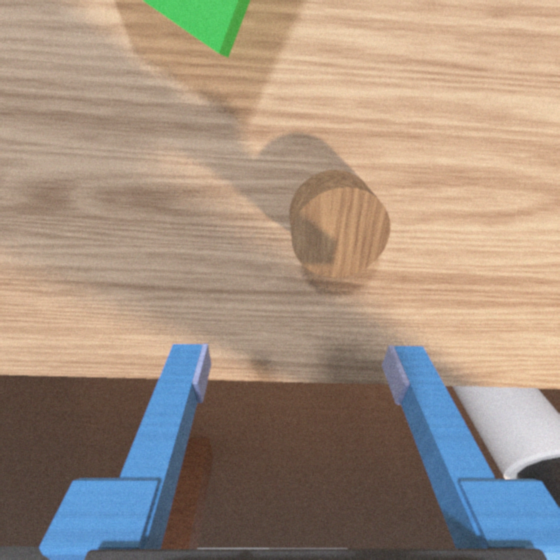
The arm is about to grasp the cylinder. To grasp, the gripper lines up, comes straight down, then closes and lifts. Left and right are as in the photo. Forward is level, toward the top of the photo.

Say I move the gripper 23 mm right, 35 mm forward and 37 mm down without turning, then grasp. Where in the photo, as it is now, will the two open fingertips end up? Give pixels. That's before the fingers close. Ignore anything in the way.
(264, 240) and (425, 242)

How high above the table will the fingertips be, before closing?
40 mm

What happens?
The fingers miss it, and close on air.

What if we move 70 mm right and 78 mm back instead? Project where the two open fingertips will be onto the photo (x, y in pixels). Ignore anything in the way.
(348, 442) and (476, 443)

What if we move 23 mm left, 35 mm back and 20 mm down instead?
(185, 367) and (320, 368)
